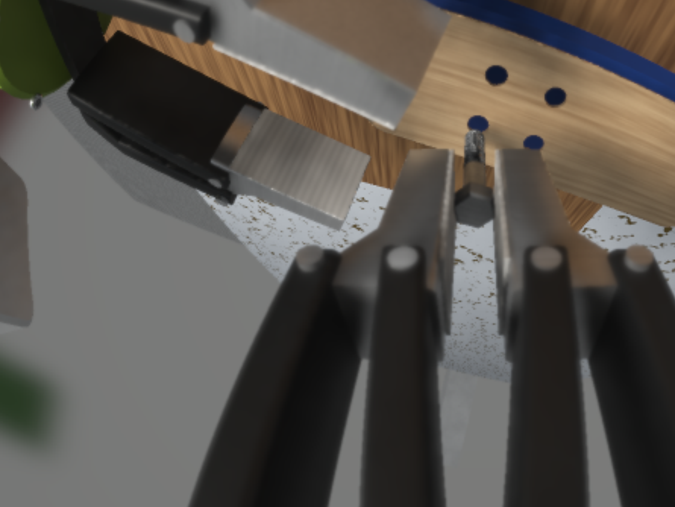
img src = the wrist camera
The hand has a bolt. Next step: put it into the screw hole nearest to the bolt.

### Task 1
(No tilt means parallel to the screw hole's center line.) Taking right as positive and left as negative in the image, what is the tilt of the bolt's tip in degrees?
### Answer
-5.5°
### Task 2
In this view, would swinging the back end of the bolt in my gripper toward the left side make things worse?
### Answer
No
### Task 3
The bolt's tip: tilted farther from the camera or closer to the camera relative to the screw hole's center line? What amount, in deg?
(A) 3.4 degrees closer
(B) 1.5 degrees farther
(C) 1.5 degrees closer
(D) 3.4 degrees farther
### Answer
B
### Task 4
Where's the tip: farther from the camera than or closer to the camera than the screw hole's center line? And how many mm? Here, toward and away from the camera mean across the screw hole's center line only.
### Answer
farther, 0.6 mm
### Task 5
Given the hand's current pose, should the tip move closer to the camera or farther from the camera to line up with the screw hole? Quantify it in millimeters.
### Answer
closer, 0.6 mm
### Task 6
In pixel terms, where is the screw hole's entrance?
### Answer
(478, 125)
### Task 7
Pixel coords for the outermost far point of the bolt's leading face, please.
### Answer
(472, 145)
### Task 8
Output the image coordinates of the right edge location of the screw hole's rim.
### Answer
(488, 127)
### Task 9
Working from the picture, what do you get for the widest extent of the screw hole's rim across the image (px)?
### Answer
22 px
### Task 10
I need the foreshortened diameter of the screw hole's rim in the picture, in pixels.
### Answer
19 px
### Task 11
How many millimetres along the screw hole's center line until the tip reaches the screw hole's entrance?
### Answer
7.8 mm
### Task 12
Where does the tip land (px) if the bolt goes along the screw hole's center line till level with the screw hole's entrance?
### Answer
(477, 126)
